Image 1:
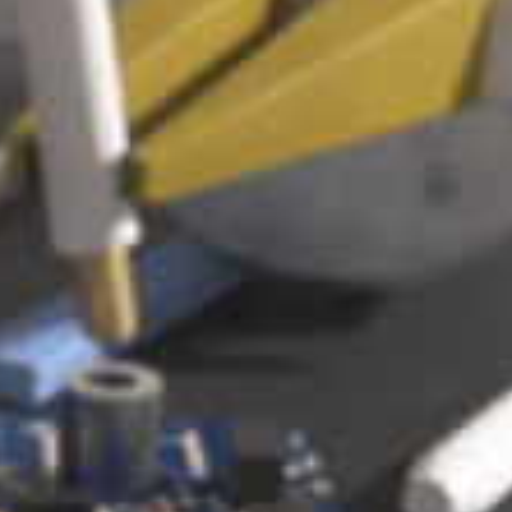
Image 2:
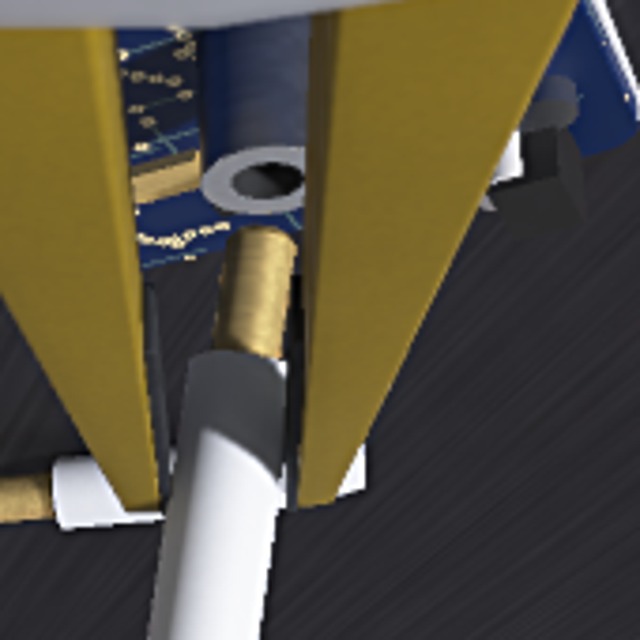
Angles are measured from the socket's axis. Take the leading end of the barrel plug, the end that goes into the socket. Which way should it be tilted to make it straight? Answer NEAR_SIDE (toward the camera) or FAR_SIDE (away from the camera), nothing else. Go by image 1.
NEAR_SIDE
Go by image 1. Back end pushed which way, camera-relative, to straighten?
Away from the camera.
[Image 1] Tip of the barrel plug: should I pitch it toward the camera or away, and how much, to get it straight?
Toward, 2.6°
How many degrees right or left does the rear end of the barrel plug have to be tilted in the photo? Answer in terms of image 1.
11.3° right.
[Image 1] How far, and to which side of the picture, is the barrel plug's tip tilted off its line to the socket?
11.3° to the right
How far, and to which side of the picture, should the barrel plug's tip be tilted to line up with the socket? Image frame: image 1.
11.3° to the left
